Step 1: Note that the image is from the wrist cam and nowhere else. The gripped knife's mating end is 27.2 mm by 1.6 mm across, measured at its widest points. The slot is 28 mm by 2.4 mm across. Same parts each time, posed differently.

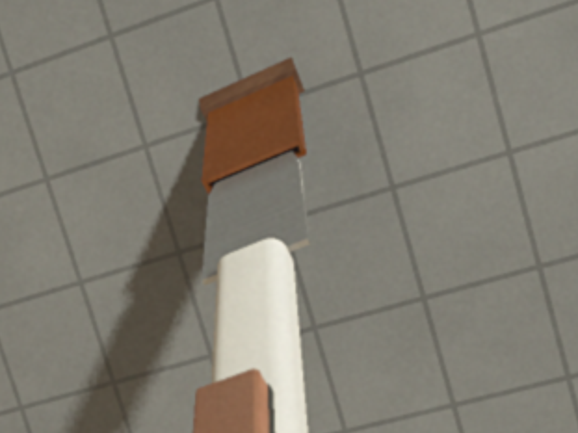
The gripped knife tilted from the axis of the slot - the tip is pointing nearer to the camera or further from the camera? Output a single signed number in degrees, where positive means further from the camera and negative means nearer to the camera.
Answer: 0
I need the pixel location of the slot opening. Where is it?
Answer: [253, 168]
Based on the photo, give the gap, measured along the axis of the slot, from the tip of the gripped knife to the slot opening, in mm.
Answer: 0 mm

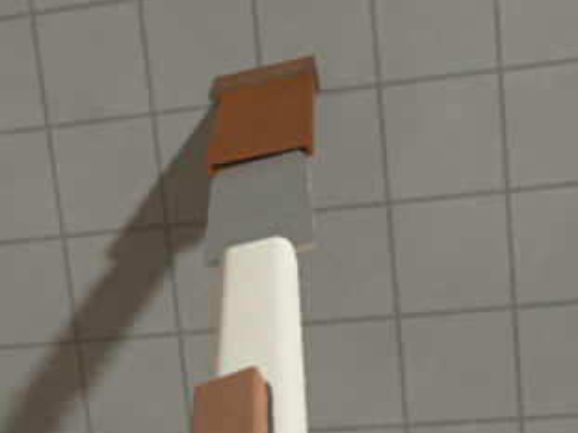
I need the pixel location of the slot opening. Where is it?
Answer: [259, 159]
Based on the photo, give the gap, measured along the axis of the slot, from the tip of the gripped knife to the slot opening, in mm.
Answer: 2 mm

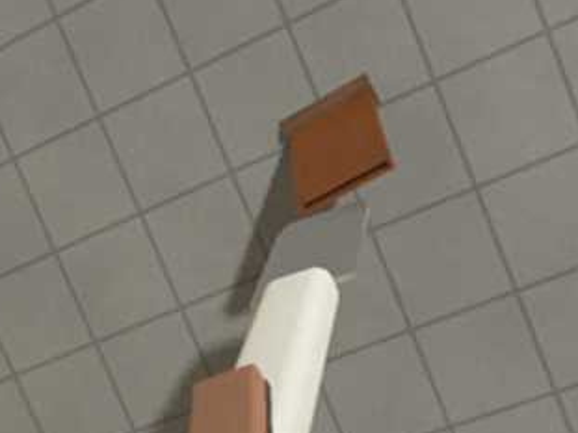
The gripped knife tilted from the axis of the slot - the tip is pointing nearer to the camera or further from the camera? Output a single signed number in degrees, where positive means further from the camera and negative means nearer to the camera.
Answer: 8
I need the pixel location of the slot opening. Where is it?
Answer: [345, 186]
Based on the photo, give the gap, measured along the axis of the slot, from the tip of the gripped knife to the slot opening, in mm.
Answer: 11 mm

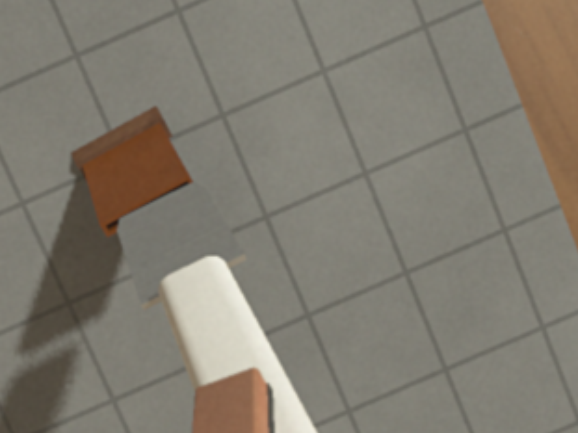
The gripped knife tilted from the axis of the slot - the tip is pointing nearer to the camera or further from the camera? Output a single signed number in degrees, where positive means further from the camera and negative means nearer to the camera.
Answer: 0
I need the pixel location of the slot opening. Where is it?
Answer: [148, 206]
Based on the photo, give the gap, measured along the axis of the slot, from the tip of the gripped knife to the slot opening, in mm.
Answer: 10 mm

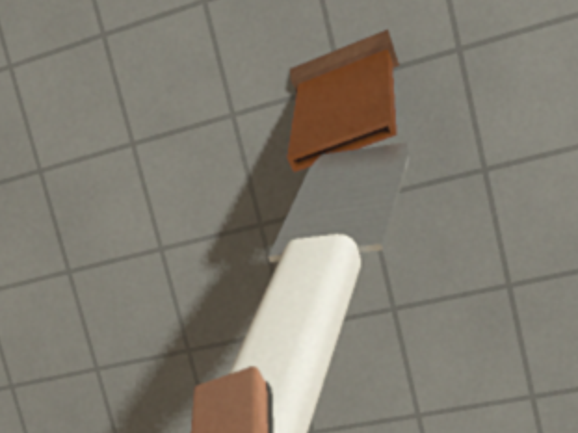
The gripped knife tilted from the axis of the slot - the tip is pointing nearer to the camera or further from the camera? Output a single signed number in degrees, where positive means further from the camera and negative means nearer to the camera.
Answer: -1
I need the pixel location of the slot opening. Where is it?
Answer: [341, 146]
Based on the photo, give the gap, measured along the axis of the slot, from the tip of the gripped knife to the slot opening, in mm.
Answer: 2 mm

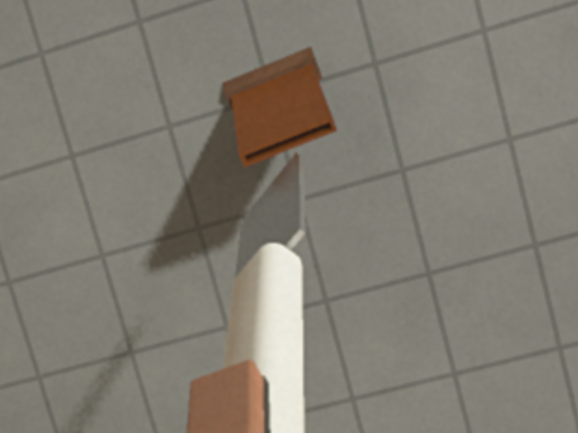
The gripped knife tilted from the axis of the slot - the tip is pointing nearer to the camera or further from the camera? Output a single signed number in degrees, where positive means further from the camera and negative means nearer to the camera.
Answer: 2
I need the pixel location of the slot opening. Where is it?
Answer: [287, 142]
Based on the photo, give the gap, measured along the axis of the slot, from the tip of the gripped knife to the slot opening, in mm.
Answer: 24 mm

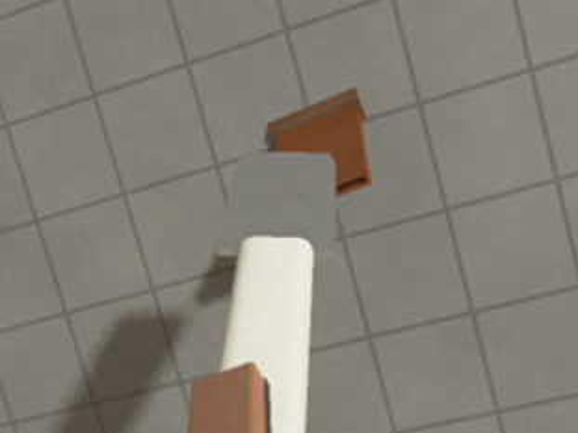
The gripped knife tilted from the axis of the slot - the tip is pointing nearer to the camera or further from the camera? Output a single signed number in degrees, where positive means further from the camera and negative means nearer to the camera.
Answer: -1
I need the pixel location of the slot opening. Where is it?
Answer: [322, 195]
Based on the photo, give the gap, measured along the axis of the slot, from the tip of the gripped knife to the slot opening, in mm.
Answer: 19 mm

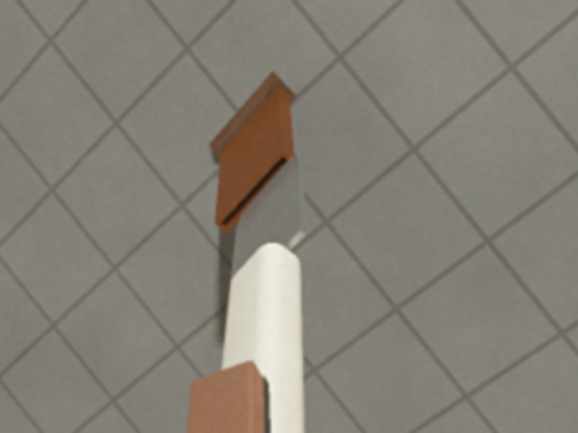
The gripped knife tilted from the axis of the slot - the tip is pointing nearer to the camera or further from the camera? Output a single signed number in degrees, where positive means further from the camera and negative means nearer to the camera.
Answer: 1
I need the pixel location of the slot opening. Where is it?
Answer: [253, 192]
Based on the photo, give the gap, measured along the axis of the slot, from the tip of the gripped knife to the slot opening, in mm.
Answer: 3 mm
